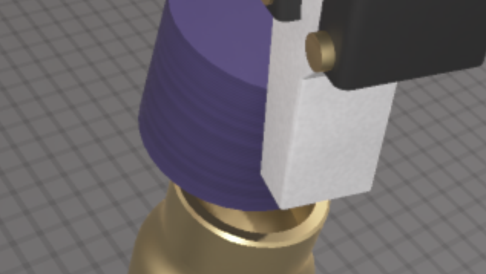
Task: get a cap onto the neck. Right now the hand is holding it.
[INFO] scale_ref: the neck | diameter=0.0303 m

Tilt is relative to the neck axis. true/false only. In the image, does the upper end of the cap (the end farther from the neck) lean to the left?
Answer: false
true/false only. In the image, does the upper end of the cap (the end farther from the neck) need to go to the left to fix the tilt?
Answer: true
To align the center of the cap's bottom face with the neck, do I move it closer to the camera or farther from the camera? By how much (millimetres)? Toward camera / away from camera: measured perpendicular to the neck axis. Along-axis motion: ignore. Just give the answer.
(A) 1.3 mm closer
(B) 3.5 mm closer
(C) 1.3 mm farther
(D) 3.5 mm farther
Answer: A
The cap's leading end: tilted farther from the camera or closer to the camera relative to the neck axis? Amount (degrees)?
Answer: 3.8° farther
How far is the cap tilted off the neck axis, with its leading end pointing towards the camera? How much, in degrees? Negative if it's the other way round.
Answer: -3.8
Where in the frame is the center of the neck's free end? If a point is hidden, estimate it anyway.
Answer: [252, 181]
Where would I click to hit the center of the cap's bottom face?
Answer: [235, 131]
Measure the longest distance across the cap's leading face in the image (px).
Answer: 199
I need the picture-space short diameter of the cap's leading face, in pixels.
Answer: 142
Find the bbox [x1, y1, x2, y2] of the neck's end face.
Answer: [176, 127, 327, 242]
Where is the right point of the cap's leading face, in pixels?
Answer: [330, 165]
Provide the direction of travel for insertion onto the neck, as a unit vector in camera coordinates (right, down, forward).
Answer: [-0.17, 0.74, 0.65]
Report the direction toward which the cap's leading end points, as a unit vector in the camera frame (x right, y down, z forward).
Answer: [-0.19, 0.68, 0.71]
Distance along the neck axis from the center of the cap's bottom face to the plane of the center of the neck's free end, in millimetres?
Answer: 9.6 mm
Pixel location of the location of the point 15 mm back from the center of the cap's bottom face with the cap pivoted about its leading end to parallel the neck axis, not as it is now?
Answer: [254, 69]
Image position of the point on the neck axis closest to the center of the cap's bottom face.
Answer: [265, 145]
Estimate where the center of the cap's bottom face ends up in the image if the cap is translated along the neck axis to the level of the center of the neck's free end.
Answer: [224, 166]
